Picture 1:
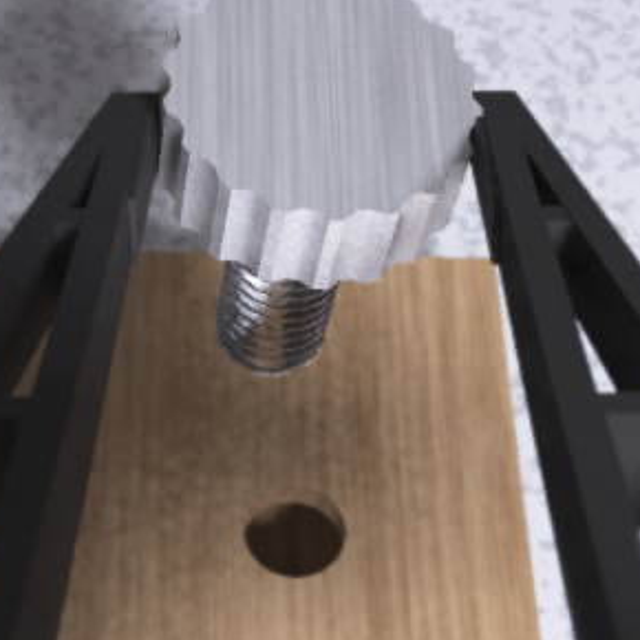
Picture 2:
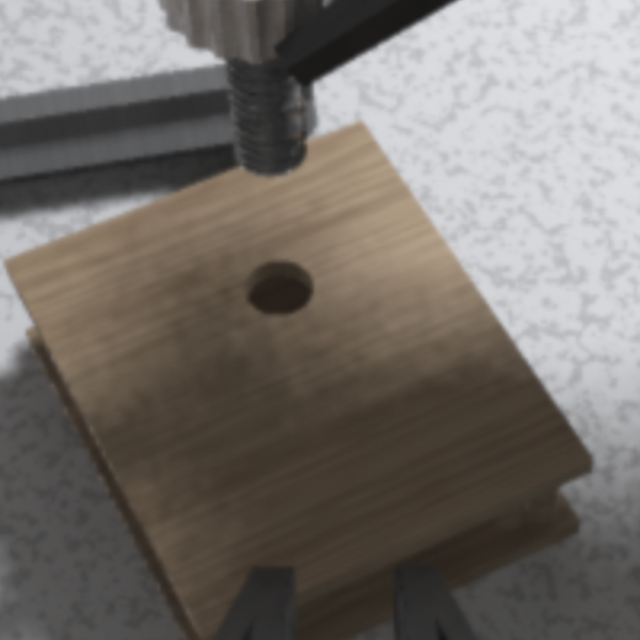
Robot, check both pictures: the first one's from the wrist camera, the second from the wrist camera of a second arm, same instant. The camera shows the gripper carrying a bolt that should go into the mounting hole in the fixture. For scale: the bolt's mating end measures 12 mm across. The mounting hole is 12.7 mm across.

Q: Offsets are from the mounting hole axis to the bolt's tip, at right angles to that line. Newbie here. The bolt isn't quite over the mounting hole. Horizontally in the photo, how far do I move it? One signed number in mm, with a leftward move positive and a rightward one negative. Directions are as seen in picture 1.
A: -6.1 mm

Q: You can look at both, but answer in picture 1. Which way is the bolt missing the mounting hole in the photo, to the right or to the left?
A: It's missing it to the left.

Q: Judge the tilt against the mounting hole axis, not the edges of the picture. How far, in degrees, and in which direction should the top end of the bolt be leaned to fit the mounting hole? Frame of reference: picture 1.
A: 3° to the left

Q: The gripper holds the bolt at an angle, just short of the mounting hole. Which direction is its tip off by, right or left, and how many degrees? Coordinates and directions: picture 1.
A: Left, 3 degrees

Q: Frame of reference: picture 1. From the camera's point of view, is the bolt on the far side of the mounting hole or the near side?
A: The far side

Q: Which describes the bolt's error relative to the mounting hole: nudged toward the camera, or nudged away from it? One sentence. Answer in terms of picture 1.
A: It's nudged away from the camera.

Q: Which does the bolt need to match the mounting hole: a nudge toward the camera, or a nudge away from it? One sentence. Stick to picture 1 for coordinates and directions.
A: It needs a nudge toward the camera.
